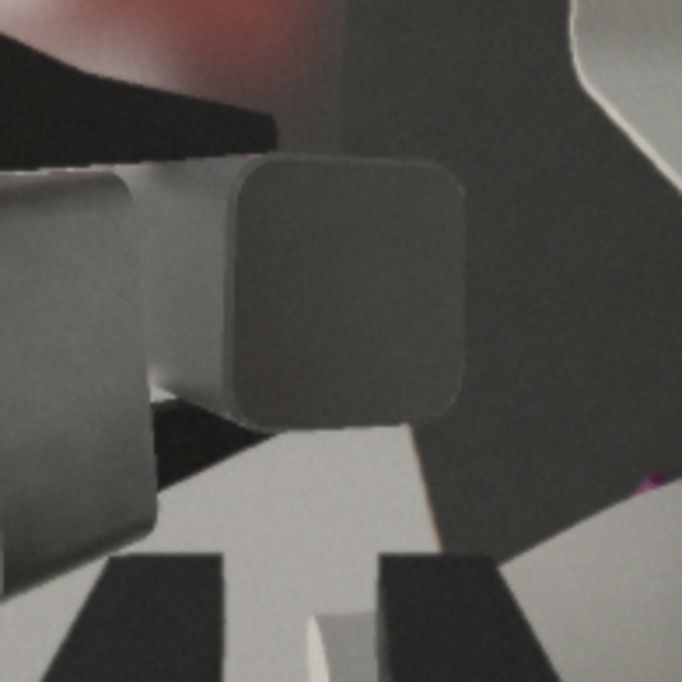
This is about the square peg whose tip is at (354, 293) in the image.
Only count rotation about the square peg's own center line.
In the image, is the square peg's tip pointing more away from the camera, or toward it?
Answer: toward
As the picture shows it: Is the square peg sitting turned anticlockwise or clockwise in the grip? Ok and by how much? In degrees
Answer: clockwise, 6 deg
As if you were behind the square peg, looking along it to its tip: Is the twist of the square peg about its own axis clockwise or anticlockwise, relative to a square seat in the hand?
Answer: anticlockwise
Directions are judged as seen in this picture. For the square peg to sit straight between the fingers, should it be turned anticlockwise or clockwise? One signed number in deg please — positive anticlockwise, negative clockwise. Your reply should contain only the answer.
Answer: 6
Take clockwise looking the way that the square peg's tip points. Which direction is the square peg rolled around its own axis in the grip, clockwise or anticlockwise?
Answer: anticlockwise
